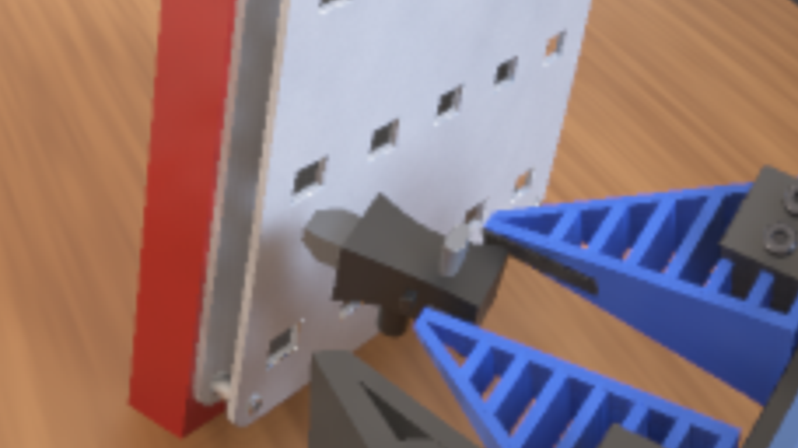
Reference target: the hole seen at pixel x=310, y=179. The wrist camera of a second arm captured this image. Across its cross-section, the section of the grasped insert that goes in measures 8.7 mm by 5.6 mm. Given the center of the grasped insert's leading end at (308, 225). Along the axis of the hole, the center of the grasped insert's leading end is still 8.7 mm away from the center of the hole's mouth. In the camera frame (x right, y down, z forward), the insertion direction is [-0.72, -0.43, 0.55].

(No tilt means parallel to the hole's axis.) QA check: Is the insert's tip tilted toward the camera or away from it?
The tip is tilted 14° toward the camera.
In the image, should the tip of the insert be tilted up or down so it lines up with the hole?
up
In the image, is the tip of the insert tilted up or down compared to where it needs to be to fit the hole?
down
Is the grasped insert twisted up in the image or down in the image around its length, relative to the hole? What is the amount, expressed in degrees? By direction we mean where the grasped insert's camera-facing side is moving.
Can't tell exactly from this view: probably between 17° up and 16° down. A closer look or another angle would help.
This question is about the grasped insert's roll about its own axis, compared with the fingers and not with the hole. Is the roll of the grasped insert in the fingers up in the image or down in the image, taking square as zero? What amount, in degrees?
Unclear from this view: probably between 31° up and 2° down. A closer look or another angle would help.
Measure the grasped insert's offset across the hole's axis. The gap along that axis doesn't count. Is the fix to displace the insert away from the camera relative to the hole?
Yes
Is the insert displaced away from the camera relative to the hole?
No
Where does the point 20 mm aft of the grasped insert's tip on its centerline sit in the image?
(413, 270)
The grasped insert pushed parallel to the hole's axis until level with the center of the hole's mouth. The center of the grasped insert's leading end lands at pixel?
(269, 205)
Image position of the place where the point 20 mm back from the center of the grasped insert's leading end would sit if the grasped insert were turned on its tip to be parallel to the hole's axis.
(402, 274)
